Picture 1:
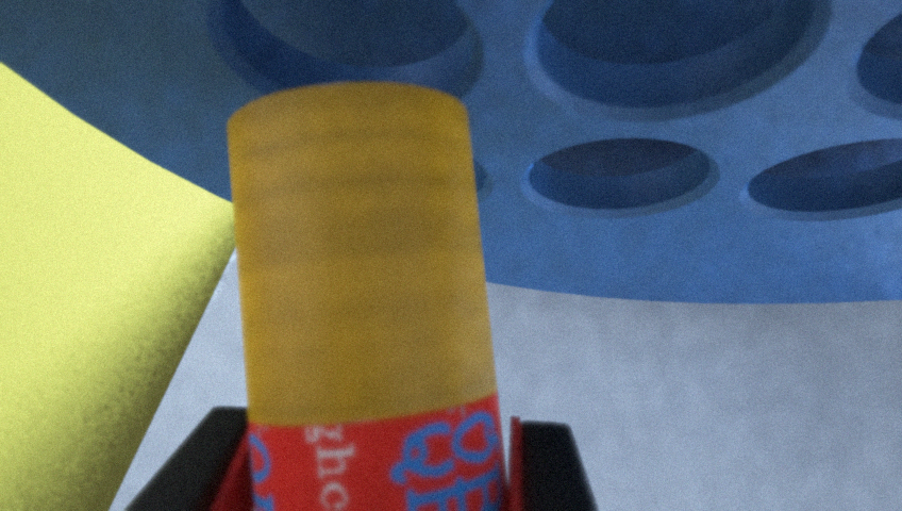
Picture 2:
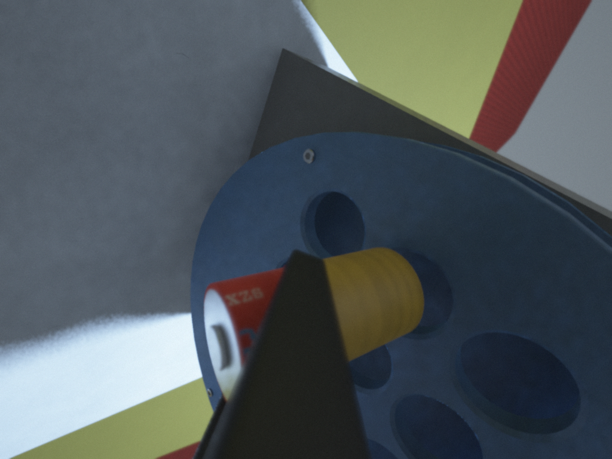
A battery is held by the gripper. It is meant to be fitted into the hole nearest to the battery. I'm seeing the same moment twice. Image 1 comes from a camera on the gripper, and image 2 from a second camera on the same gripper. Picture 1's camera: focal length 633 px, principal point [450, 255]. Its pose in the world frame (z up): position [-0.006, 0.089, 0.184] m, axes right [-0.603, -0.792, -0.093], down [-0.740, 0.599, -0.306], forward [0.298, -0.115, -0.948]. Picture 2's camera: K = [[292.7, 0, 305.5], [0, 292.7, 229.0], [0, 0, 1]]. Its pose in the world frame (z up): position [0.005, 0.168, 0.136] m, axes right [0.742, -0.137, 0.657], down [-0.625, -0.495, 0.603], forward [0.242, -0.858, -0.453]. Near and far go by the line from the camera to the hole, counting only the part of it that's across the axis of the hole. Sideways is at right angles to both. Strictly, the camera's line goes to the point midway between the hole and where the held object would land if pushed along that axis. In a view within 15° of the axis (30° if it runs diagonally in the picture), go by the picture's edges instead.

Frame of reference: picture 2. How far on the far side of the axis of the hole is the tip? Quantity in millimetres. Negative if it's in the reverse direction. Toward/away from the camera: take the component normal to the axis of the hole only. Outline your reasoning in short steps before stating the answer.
Picture 2: tip at [386, 290], hole at [405, 293]
Picture 1: tip at [350, 123], hole at [349, 54]
Let g be the gap along the axis, d the offset away from picture 2's camera, and s the offset downward in picture 2
s ≈ -4.0 mm
In picture 2 it looks 3.5 mm out along the axis: 0.51 g + 0.86 d + 0.03 s = 3.5
In picture 1 it looks 7.2 mm out along the axis: 0.83 g - 0.05 d - 0.56 s = 7.2
Solving: g = 6.0 mm, d = 0.6 mm
So: 0.6
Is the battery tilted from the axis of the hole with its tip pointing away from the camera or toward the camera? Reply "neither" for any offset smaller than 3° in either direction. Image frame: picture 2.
toward
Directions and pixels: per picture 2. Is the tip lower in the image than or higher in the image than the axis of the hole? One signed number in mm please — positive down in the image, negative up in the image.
-4.0
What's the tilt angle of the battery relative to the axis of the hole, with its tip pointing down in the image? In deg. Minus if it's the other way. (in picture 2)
11
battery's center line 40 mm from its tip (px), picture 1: [384, 492]
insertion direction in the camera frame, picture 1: [0.05, -0.95, 0.30]
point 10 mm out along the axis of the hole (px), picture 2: [390, 305]
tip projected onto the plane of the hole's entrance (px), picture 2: [394, 284]
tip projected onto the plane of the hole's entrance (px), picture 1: [355, 76]
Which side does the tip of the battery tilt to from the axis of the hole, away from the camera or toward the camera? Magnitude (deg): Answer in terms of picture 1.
toward, 10°
